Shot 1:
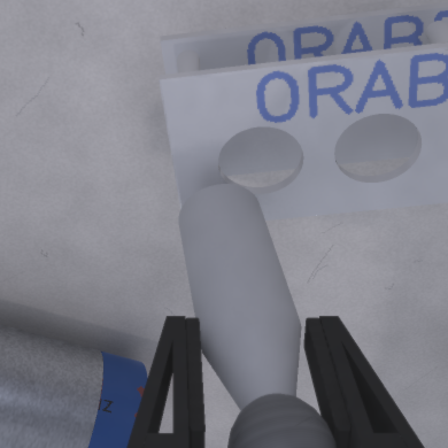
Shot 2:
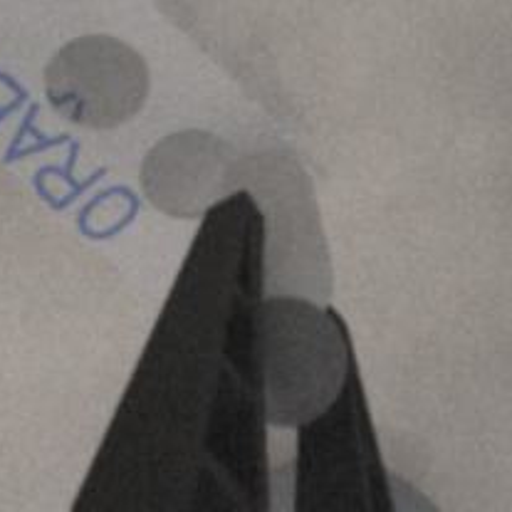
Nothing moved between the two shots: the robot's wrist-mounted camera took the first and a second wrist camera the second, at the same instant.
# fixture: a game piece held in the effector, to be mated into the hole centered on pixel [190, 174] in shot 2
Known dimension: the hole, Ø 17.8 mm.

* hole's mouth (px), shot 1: [260, 161]
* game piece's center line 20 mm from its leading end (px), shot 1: [240, 294]
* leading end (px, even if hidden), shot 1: [219, 214]
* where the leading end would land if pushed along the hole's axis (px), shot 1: [217, 196]

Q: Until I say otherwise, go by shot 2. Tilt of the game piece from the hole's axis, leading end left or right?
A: right

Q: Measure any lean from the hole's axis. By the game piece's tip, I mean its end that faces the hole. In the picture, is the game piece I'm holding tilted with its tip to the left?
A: No

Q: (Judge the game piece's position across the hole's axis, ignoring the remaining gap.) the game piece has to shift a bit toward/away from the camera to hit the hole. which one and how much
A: toward, 3.9 mm

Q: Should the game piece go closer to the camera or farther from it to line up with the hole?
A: Closer

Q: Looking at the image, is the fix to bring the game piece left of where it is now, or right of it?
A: The fix is to bring it left.

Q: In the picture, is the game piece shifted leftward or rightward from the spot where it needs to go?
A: It's shifted rightward.

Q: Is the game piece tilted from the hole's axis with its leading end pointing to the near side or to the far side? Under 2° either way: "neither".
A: far side

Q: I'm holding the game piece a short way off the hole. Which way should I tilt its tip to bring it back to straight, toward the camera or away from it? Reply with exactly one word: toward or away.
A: toward
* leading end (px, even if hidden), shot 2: [265, 196]
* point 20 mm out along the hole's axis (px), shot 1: [274, 233]
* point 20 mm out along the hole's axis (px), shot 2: [196, 238]
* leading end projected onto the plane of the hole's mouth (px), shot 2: [261, 180]
